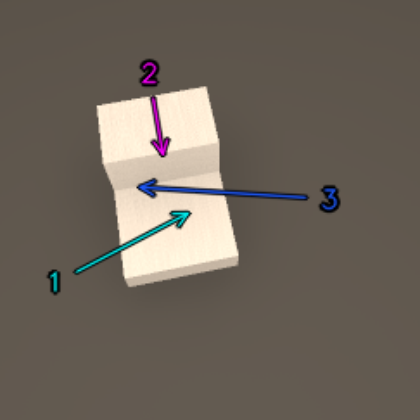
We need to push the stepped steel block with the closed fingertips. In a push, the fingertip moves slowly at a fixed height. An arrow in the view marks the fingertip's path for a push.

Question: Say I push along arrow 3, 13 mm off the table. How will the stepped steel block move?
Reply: It slides, and turns clockwise by about 35° (seen from above).
